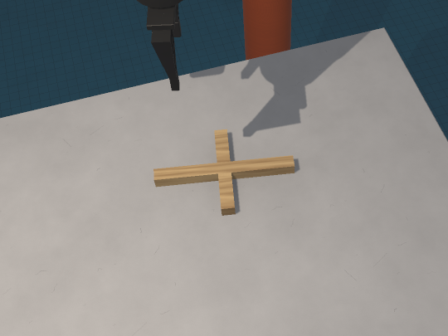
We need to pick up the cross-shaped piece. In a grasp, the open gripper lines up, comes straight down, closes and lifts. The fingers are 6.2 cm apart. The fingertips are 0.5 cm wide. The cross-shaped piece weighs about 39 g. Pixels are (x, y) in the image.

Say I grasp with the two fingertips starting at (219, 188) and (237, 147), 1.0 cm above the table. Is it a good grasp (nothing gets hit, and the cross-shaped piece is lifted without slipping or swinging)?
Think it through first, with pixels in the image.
Way in: a finger hits the cross-shaped piece at (222, 187).
Answer: No.
